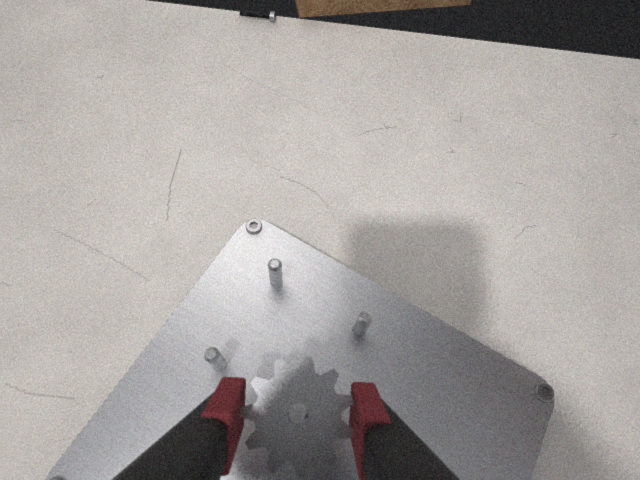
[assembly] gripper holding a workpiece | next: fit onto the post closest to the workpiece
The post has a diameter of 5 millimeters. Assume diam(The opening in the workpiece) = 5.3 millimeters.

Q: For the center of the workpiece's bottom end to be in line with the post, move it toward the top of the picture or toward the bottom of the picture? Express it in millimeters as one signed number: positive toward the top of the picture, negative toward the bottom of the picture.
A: -0.2
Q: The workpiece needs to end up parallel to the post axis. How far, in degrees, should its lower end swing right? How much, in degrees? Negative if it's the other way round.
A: 0
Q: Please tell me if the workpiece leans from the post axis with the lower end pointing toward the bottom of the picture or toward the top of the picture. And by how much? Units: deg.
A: Up, 6°
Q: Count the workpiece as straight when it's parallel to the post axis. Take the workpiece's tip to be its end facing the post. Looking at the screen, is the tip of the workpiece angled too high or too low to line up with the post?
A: Too high
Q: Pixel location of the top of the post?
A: (309, 417)
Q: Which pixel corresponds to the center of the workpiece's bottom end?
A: (297, 413)
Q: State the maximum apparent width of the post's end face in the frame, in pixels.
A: 11 px
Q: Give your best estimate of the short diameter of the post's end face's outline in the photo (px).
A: 10 px
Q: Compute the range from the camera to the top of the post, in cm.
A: 14.4 cm
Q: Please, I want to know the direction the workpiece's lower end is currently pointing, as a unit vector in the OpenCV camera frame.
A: [-0.05, 0.34, 0.94]
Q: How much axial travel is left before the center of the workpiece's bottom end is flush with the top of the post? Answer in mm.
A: Hard to tell from nearly end-on: roughly 11 to 26 mm. A look from the side would settle it.
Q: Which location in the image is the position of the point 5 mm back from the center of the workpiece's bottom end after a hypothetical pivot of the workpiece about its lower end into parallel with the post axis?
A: (298, 411)
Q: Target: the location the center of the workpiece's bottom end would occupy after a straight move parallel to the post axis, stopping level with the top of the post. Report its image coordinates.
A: (297, 417)
